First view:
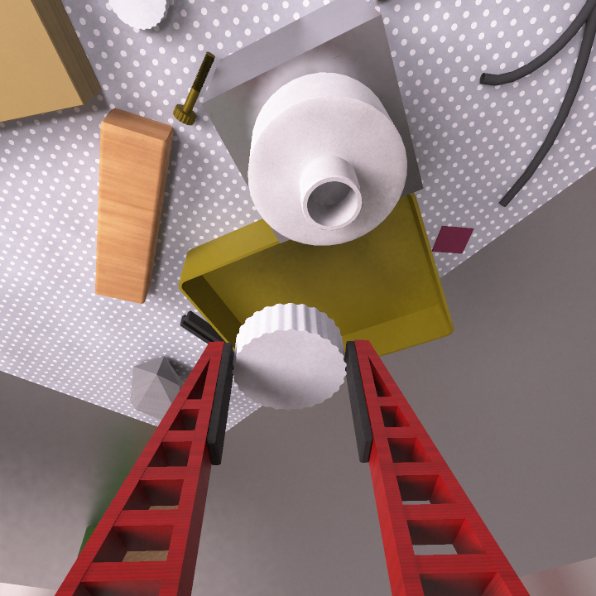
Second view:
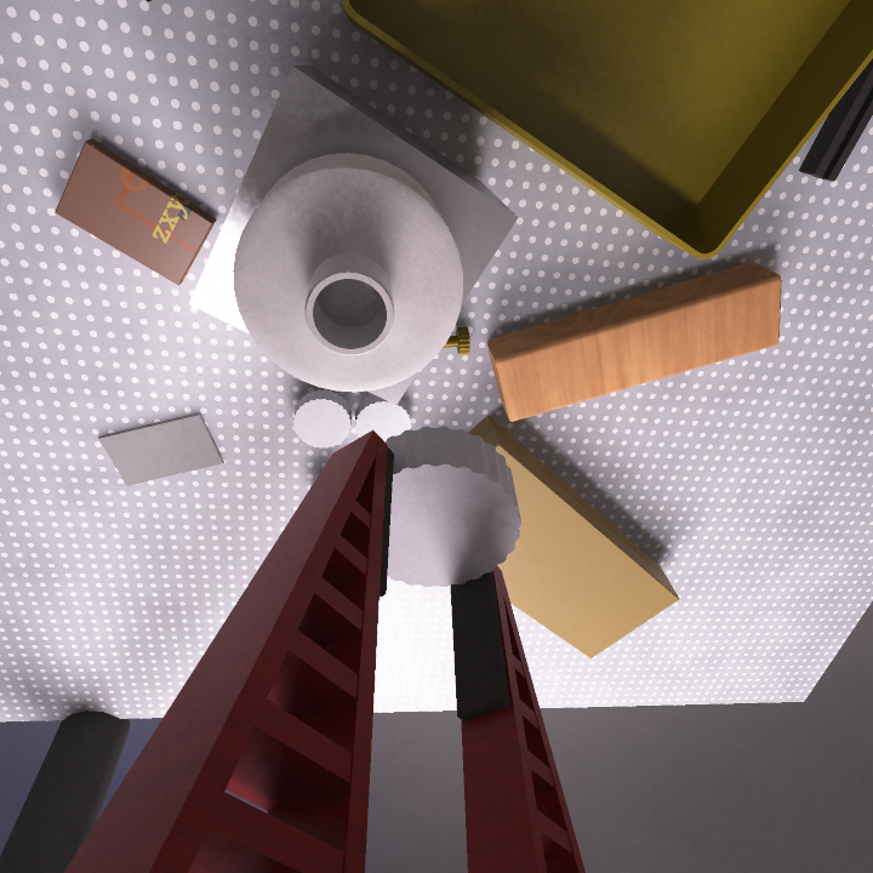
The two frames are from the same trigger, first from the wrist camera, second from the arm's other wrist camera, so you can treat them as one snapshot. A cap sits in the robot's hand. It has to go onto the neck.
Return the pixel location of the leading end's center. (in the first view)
(289, 345)
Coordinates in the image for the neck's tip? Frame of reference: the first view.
(332, 204)
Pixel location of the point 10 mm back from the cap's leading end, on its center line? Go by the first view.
(289, 369)
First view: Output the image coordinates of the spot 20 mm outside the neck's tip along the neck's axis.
(337, 231)
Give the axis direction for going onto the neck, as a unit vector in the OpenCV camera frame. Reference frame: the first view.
[-0.04, -0.67, 0.74]
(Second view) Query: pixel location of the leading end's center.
(434, 490)
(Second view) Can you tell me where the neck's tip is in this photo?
(350, 315)
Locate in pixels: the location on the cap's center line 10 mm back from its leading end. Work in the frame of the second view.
(435, 525)
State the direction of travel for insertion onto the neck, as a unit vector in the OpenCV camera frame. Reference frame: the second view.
[-0.11, -0.52, 0.85]
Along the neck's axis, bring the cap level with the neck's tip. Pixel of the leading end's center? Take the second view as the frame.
(410, 351)
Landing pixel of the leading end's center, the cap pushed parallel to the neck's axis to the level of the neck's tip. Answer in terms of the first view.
(285, 220)
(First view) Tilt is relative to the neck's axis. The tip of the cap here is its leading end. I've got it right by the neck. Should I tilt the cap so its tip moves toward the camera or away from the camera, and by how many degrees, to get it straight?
Tip toward the camera, 6°
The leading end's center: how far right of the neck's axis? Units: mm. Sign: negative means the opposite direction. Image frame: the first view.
-20
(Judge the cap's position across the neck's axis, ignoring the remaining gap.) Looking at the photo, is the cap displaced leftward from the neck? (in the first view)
Yes
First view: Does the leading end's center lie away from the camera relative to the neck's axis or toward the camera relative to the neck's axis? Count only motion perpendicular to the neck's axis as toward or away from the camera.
away
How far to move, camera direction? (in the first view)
5 mm toward the camera.
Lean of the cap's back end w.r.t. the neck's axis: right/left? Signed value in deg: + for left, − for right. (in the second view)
5
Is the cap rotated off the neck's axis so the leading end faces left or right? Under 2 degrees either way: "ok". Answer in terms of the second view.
right
